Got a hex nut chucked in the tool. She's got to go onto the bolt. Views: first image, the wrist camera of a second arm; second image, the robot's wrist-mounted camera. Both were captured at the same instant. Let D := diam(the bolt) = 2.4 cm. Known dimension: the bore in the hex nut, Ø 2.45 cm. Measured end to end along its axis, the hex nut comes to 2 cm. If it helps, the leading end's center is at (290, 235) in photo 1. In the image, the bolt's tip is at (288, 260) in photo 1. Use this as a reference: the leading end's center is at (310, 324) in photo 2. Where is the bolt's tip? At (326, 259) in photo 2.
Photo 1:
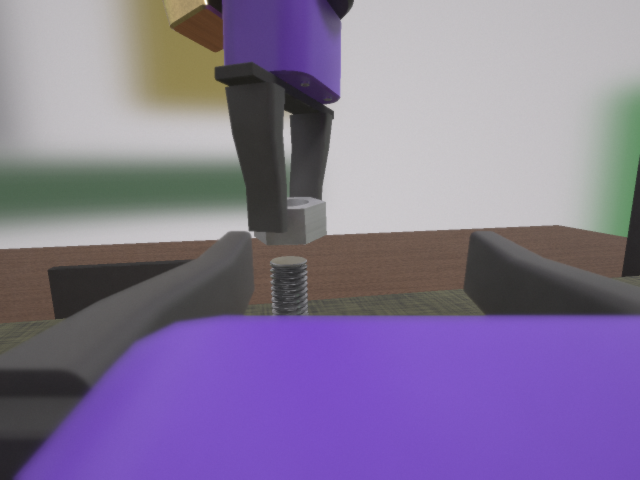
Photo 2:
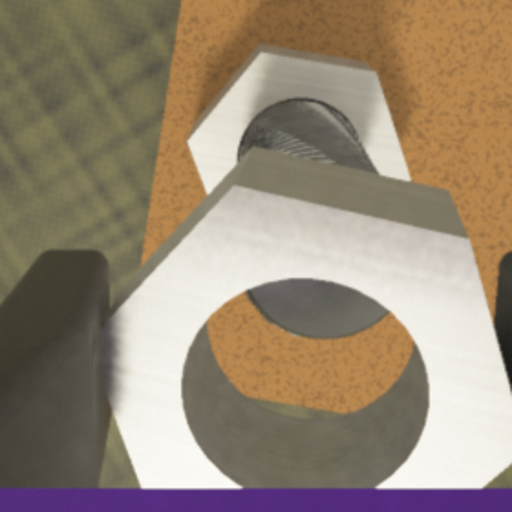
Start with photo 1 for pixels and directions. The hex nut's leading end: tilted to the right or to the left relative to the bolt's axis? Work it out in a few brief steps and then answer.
Leading end at (290, 235)
20 mm back along its center line: (288, 203)
If it were straight, that would be at (289, 202)
The difference has a component of 1.2 px to the left
At about 1.69 px/mm, that's 1.2 / 1.69 = 0.7 mm
Its rear end leans asin(0.7 / 20) = 2° that way, so its leading end points to the right
Answer: right
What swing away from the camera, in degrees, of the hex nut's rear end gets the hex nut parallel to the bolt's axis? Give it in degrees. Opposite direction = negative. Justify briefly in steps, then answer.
If it were straight, the hex nut would be seen about 80° from end-on
It's seen about 75° from end-on
Its rear end leans 80 - 75 = 5° nearer to the camera, so its leading end points further from the camera
Answer: 5
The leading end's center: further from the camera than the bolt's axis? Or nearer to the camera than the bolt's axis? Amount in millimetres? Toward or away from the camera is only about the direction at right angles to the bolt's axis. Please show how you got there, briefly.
Photo 1: leading end at (290, 235), bolt at (288, 260)
Photo 2: leading end at (310, 324), bolt at (326, 259)
Let g be the gap along the axis, d the offset away from photo 1's camera, and s the offset to the right in photo 1
s ≈ 1.5 mm
In photo 1 it looks 14.7 mm out along the axis: 0.97 g + 0.24 d = 14.7
In photo 2 it looks -3.9 mm across the axis (right is positive): 0.99 d + 0.15 s = -3.9
Solving: g = 16.2 mm, d = -4.2 mm
Answer: nearer, 4.2 mm
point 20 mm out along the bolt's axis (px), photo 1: (287, 228)
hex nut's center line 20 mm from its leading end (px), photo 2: (303, 394)
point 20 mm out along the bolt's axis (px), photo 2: (340, 309)
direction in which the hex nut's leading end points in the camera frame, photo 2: [0.15, -0.30, 0.94]
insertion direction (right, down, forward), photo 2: [0.05, -0.30, 0.95]
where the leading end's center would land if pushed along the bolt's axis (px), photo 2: (302, 282)
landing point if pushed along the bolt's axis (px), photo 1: (291, 261)
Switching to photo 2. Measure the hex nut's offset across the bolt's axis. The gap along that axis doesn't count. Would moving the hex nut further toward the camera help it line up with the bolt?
Yes
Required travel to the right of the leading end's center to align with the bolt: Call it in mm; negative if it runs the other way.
3.8
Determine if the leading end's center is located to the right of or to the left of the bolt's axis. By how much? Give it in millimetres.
left, 3.8 mm
